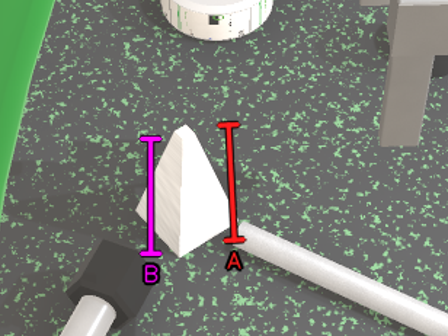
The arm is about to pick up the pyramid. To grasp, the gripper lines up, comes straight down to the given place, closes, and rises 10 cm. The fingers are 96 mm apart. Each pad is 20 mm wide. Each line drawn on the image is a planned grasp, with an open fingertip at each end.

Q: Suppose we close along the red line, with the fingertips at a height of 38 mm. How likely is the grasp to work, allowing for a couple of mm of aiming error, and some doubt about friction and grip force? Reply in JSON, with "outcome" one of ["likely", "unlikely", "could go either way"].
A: {"outcome": "unlikely"}
